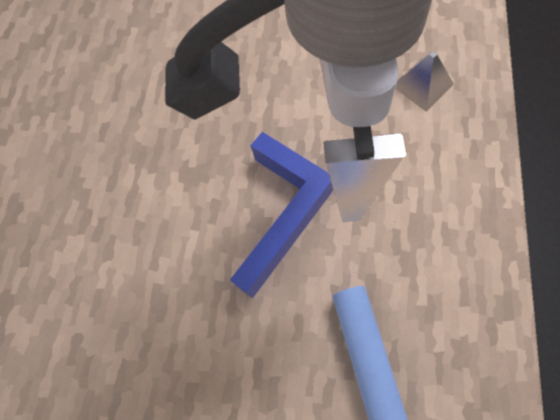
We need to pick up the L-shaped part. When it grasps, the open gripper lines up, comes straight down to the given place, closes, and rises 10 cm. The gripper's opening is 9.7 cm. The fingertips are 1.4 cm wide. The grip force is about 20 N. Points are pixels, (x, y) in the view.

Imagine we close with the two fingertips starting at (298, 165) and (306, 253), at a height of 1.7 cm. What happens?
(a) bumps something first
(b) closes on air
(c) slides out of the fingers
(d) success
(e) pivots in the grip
a
